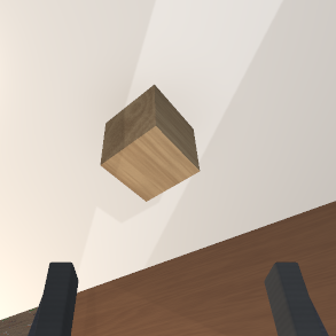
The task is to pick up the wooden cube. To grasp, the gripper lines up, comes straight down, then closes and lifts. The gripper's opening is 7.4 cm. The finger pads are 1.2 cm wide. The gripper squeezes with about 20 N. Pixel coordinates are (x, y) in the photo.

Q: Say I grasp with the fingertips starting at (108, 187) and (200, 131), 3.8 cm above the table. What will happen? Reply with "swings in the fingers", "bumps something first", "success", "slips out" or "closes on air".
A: success
